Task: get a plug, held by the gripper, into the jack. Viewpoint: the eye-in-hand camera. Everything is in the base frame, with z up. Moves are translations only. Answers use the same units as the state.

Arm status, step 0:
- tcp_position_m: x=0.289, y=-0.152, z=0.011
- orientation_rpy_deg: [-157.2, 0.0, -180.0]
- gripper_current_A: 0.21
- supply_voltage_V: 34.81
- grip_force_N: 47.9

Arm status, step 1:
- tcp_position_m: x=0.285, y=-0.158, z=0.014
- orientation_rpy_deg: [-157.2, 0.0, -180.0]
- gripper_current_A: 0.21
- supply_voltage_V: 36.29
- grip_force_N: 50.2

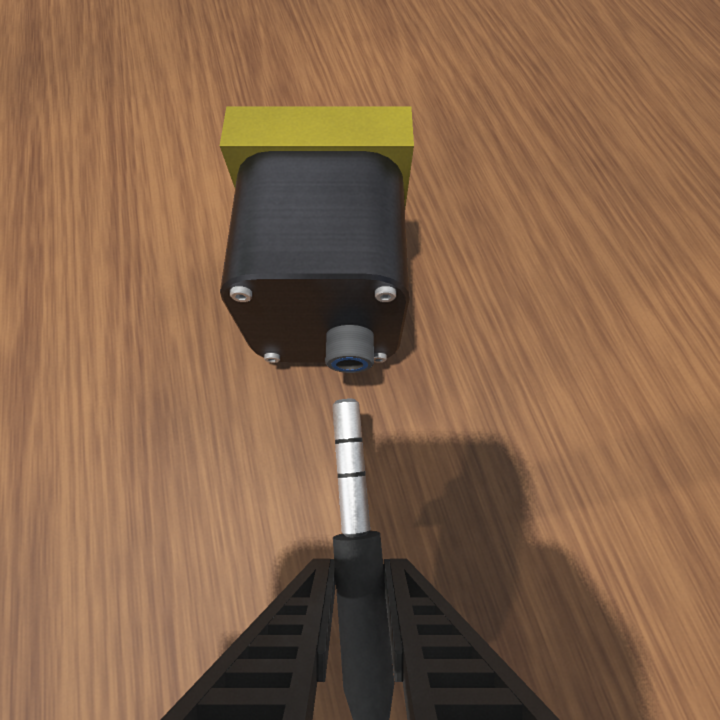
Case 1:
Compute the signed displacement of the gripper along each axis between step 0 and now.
x=-0.004, y=-0.006, z=0.003

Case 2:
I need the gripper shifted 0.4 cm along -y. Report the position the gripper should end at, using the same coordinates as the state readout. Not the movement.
x=0.285, y=-0.162, z=0.014
